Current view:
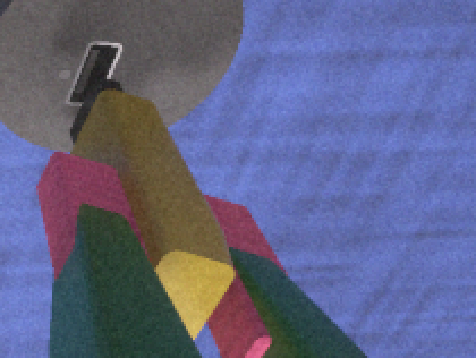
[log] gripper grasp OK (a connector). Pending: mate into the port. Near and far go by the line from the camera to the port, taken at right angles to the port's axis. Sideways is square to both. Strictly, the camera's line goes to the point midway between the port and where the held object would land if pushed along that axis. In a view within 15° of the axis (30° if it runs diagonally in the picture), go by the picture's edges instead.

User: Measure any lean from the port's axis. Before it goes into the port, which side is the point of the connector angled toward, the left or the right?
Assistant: It's angled toward the right.
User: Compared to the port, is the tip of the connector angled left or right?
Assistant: Right.
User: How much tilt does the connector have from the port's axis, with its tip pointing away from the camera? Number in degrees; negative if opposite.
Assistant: 16
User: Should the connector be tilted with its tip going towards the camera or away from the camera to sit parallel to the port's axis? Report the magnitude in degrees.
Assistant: Towards, 16°
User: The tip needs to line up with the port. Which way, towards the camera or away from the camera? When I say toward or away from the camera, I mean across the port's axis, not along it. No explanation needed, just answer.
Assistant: Towards
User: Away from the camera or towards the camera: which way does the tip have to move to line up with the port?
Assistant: Towards
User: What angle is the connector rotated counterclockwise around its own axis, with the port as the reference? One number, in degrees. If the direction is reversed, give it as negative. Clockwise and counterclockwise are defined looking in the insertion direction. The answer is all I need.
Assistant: -7
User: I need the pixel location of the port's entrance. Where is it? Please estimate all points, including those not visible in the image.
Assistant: [93, 74]
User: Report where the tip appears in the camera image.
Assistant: [93, 107]
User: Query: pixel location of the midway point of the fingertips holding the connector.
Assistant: [140, 197]
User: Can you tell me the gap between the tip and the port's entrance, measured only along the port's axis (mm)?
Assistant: 2.9 mm
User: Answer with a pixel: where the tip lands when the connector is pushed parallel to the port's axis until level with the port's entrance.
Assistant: [88, 97]
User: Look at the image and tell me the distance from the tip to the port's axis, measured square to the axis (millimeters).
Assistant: 5.0 mm
